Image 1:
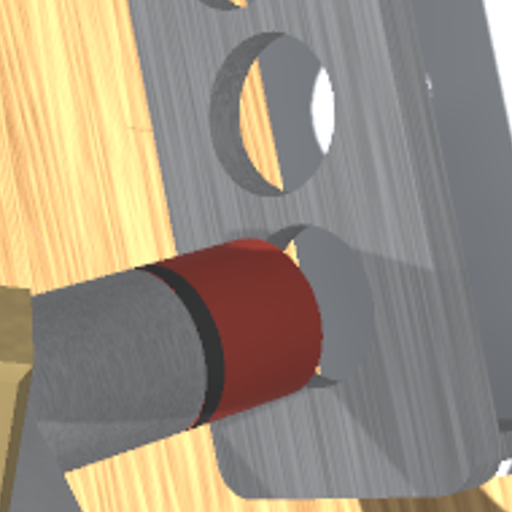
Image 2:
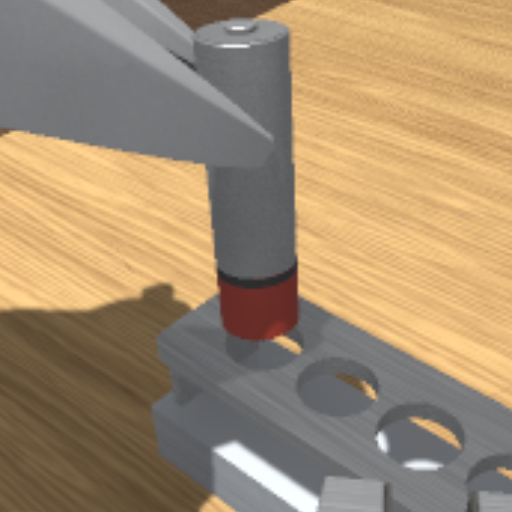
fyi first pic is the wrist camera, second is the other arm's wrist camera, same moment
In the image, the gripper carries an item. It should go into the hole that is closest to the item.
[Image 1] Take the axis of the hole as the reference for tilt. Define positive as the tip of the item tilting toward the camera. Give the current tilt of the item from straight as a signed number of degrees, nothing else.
4

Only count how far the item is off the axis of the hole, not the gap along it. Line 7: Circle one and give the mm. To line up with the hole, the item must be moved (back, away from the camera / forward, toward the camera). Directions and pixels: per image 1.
Back, away from the camera, 0.7 mm

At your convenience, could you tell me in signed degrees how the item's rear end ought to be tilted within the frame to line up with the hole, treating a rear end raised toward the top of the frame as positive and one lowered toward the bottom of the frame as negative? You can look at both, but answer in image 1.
+6°

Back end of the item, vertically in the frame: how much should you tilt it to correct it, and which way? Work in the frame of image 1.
6°, up

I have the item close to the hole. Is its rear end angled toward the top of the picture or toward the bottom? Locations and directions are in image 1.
Bottom
